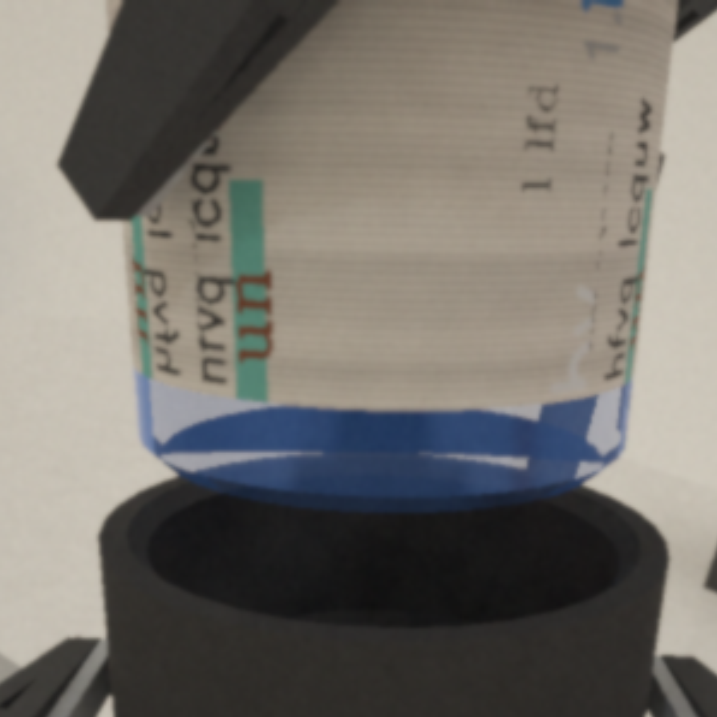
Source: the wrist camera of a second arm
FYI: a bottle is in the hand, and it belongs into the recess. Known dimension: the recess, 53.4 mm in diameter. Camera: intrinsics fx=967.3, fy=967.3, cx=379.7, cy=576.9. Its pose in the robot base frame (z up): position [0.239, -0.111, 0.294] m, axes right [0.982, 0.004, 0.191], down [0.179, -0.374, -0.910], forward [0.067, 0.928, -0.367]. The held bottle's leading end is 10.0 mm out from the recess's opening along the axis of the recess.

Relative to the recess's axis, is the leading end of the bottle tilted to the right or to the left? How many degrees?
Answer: 0°
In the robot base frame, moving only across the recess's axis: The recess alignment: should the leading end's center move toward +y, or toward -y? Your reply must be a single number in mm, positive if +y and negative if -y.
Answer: +3.9
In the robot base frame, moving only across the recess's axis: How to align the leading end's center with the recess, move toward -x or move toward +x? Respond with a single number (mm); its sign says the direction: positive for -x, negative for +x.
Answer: -0.5
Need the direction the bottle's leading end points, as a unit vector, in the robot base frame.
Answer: [0.17, 0.00, -0.99]
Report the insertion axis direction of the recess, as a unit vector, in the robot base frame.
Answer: [0.16, 0.00, -0.99]
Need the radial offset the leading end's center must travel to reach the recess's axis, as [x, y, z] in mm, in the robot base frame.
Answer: [0.5, 3.9, 0.1]
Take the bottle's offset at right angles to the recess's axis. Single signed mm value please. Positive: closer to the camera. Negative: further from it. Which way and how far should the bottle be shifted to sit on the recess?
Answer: -3.9
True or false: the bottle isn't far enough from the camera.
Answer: True
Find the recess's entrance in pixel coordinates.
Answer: (384, 522)
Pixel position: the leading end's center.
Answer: (382, 445)
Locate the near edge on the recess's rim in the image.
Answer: (382, 618)
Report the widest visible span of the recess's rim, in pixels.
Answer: 475 px
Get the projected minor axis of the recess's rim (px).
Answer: 156 px
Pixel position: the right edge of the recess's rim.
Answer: (616, 529)
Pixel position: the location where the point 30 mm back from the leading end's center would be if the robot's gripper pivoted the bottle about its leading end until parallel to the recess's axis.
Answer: (391, 138)
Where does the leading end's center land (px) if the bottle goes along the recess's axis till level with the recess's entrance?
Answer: (379, 533)
